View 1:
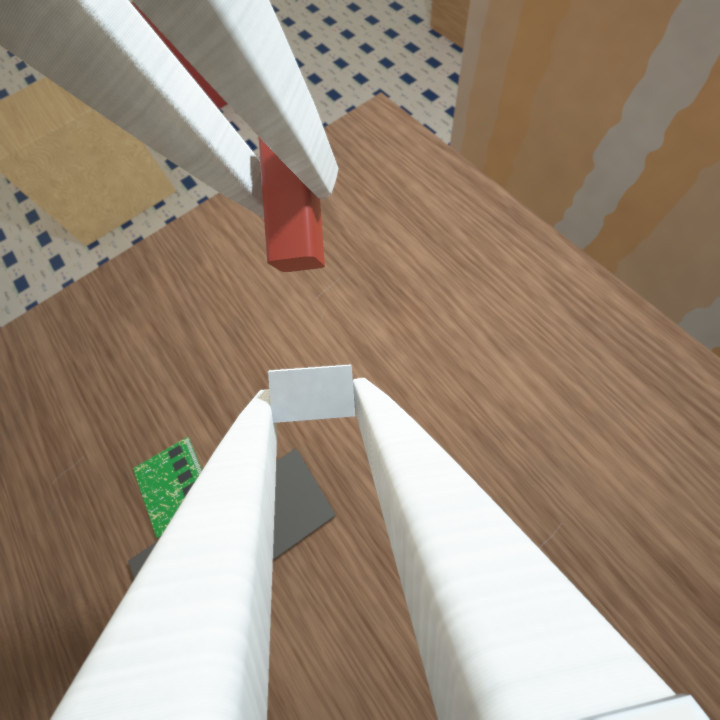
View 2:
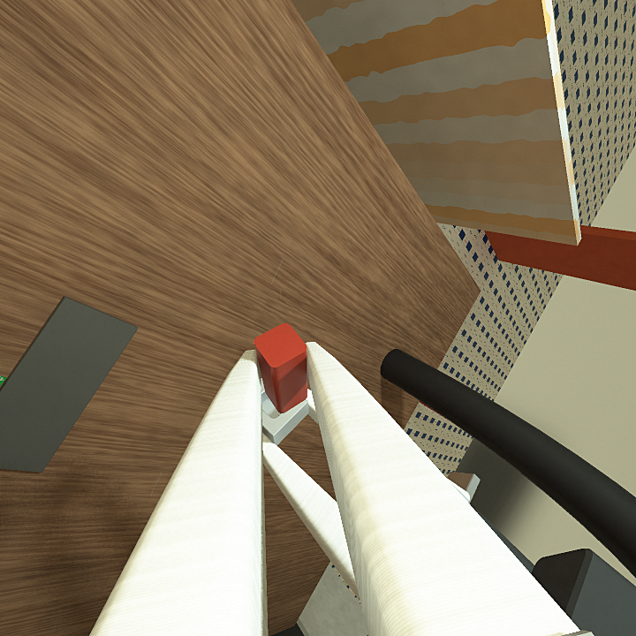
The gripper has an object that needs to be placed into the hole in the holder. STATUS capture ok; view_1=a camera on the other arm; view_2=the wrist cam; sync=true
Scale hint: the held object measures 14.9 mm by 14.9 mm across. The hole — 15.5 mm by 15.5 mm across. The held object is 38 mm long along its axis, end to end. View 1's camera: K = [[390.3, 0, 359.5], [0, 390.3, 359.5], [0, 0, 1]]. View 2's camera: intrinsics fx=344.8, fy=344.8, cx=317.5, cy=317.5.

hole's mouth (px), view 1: (316, 367)
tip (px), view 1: (297, 264)
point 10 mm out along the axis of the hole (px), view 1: (314, 338)
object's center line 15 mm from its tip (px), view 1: (293, 216)
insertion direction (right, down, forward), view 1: [0.07, 1.00, -0.01]
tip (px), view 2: (286, 393)
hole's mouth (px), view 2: (274, 400)
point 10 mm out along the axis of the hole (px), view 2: (272, 391)
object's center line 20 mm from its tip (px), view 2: (283, 370)
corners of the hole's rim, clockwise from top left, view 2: (253, 400), (274, 381), (294, 399), (273, 419)
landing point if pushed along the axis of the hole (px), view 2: (289, 420)
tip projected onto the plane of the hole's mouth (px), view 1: (304, 368)
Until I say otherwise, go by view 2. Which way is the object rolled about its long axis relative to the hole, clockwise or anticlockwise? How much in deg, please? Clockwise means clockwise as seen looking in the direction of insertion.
clockwise, 13°
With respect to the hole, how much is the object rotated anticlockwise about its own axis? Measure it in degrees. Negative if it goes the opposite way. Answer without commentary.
-13
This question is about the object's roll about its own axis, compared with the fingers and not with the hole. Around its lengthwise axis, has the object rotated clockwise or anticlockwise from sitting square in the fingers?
anticlockwise
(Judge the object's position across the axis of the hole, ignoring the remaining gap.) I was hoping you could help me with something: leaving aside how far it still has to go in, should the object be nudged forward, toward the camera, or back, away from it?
back
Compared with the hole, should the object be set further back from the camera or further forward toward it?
Further back
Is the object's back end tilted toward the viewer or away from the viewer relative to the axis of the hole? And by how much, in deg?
0°
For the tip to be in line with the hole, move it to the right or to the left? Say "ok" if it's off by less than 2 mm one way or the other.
left
